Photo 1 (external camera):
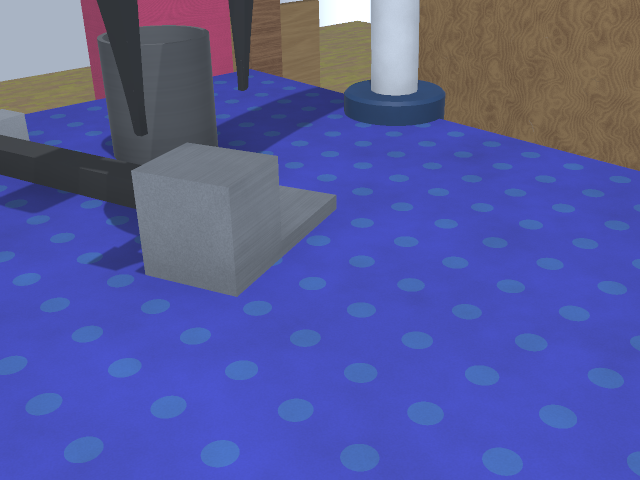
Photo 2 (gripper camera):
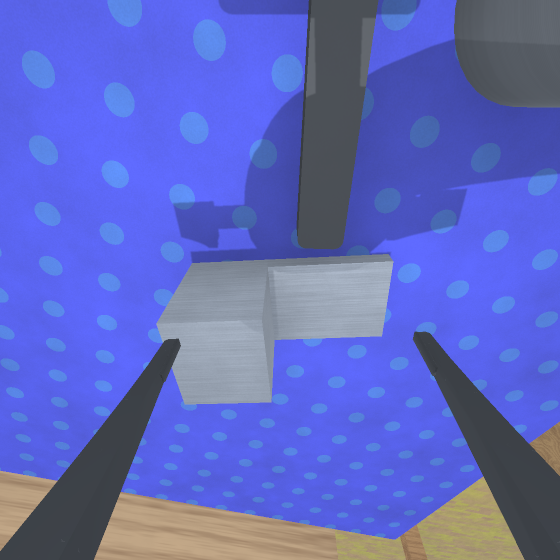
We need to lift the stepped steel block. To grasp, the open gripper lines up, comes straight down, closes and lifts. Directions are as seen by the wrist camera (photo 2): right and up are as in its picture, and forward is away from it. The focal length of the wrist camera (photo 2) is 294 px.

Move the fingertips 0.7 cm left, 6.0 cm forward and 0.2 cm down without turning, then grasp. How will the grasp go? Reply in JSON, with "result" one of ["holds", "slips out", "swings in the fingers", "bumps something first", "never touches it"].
{"result": "bumps something first"}

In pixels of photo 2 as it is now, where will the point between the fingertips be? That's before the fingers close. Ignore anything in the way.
(278, 321)

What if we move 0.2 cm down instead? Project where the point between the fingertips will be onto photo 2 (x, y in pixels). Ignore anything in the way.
(294, 344)

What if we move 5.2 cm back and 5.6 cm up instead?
(306, 131)

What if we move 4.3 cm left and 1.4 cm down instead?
(187, 373)

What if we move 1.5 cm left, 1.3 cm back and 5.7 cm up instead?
(252, 183)

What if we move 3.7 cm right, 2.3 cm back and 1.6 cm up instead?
(416, 302)

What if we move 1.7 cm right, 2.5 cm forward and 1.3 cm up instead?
(327, 300)

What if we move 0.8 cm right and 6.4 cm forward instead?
(301, 317)
